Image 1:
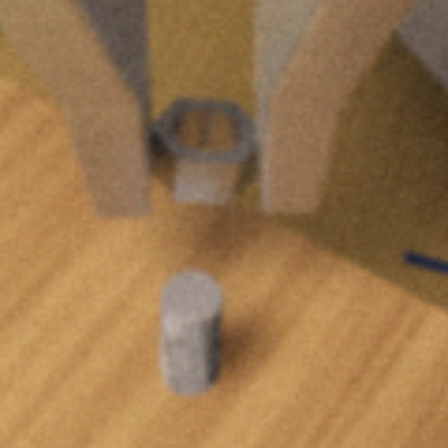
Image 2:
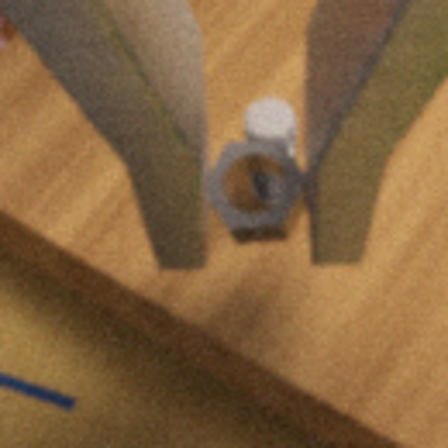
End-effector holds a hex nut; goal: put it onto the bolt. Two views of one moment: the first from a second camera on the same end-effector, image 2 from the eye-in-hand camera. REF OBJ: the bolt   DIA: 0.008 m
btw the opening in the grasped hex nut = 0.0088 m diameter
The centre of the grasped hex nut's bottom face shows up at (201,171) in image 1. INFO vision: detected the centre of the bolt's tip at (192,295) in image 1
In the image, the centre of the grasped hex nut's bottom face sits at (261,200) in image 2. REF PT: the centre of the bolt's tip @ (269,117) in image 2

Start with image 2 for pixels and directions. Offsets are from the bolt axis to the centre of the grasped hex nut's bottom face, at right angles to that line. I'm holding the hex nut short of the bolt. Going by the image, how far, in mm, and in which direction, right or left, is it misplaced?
2.3 mm, left
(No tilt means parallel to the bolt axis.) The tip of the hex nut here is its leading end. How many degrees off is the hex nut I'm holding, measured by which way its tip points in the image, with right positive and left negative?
6°
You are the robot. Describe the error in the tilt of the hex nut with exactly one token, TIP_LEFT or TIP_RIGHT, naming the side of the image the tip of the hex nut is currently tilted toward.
TIP_RIGHT
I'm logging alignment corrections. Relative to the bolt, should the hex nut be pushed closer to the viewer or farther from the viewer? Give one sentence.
It should be pushed farther from the viewer.
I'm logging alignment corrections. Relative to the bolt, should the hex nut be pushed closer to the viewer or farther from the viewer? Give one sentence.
It should be pushed farther from the viewer.
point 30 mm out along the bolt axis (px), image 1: (195,135)
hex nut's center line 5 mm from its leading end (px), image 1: (206,141)
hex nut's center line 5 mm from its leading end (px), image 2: (256,187)
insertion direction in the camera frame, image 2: [0.04, 0.55, 0.84]
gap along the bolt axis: 3.4 mm
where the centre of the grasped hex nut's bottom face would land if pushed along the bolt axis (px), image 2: (262,213)
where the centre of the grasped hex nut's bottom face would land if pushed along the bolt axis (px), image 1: (201,187)
